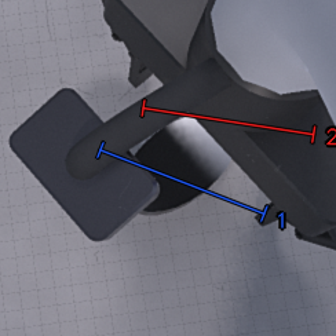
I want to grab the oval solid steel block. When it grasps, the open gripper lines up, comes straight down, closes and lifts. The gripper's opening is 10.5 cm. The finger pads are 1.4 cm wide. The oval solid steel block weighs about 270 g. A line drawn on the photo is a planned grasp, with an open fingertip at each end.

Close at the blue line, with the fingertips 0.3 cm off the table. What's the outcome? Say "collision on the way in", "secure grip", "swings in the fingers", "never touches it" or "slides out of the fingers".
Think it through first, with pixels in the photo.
Open fingertips: (100, 150) and (264, 213)
Way in: clear.
The fingers overlap it by 1.0 cm from their tips.
Width at the pads: 4.9 cm
Once gripped, the pads press on it about 10° from head-on.
Weight: about 270 g
Center of mass: (178, 164), 0.9 cm horizontally from the middle of where it's gripped
The pads can hold that.
Answer: secure grip
